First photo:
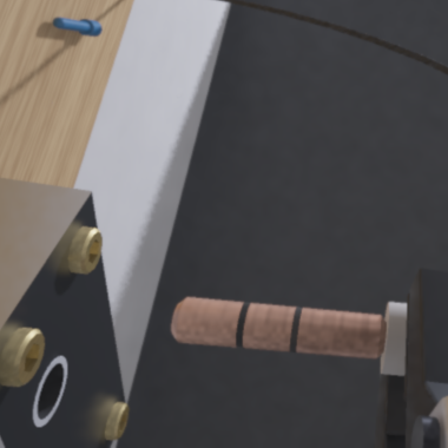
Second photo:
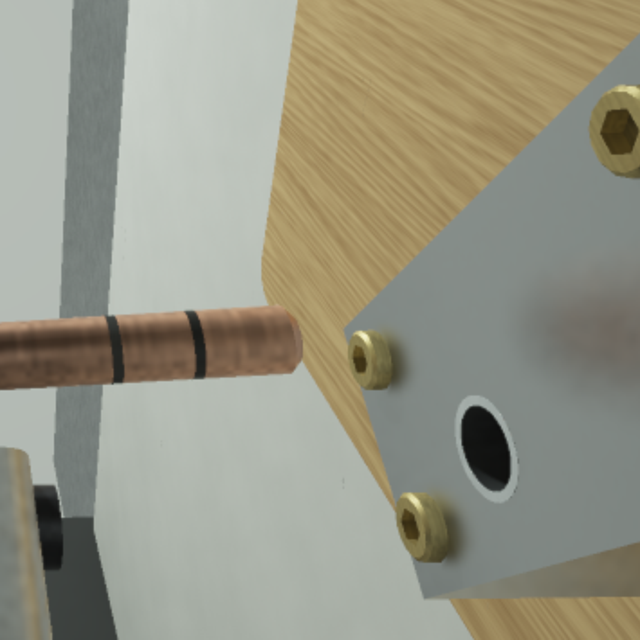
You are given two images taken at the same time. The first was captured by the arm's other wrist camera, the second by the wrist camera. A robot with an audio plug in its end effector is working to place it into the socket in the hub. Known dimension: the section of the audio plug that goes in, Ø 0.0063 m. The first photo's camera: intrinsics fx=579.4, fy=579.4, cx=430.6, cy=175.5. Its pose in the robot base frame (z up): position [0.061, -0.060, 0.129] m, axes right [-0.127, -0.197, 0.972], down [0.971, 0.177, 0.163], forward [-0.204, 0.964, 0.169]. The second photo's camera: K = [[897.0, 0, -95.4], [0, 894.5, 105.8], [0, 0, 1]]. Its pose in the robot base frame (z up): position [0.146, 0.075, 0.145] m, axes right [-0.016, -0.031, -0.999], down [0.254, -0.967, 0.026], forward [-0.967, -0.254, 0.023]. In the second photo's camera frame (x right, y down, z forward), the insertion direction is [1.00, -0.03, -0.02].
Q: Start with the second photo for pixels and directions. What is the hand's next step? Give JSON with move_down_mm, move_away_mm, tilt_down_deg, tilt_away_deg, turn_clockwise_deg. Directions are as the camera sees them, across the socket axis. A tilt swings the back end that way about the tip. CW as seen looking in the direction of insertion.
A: {"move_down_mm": 9.6, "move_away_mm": -5.9, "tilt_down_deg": -2, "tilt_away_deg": -4, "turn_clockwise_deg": 0}
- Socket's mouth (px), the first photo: [50, 390]
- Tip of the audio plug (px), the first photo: [177, 319]
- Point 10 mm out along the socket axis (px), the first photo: [133, 398]
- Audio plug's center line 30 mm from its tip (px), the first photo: [384, 337]
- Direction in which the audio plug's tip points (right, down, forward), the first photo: [-0.99, -0.12, -0.11]
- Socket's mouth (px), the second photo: [485, 447]
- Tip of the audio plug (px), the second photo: [294, 338]
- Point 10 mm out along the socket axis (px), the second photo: [365, 449]
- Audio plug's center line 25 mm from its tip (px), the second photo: [28, 354]
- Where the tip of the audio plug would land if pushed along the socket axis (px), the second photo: [426, 335]
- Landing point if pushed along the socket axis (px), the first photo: [84, 308]
